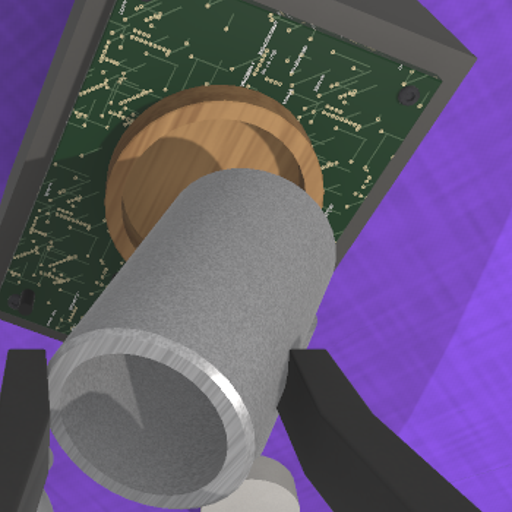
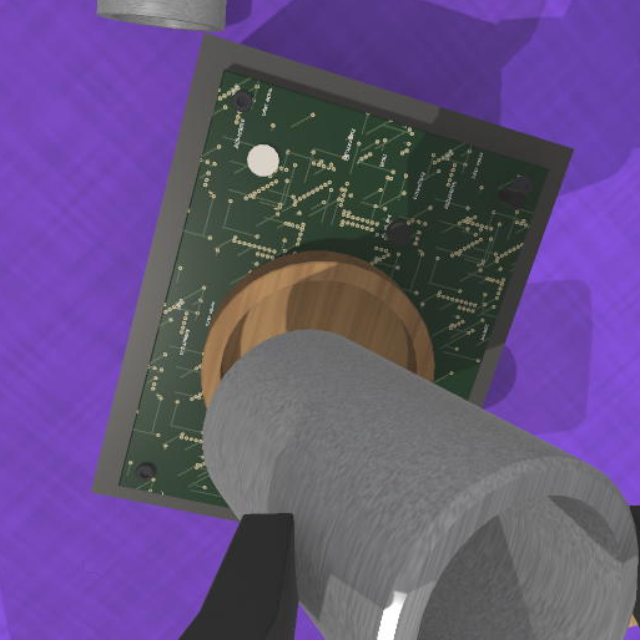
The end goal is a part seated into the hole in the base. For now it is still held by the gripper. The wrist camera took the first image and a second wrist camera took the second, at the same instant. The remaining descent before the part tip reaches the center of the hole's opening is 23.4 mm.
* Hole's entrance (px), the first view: (211,205)
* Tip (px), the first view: (245,249)
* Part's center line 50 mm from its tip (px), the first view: (172,373)
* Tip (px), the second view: (299,426)
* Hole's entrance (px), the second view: (320,375)
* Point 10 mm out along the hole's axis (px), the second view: (323,392)
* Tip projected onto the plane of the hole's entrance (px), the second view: (294,381)
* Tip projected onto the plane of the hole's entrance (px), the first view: (236,203)

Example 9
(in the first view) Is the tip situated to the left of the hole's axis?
No

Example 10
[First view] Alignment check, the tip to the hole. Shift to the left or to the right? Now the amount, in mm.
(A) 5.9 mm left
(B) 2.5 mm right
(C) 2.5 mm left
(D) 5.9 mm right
A

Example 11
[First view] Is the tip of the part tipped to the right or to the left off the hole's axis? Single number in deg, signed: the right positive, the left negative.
20

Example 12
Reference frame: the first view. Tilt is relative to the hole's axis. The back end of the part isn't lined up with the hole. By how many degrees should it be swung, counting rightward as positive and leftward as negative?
+20°
